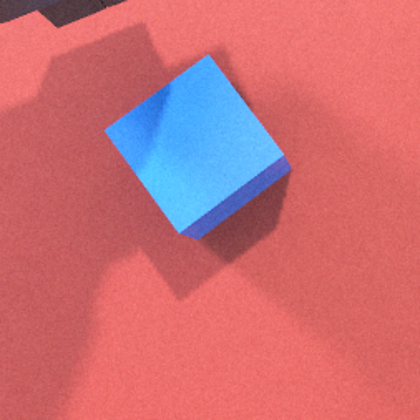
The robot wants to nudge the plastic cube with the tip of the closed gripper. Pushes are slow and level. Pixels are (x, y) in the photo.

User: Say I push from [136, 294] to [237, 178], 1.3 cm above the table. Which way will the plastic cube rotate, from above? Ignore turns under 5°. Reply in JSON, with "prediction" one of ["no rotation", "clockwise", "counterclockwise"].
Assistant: {"prediction": "counterclockwise"}
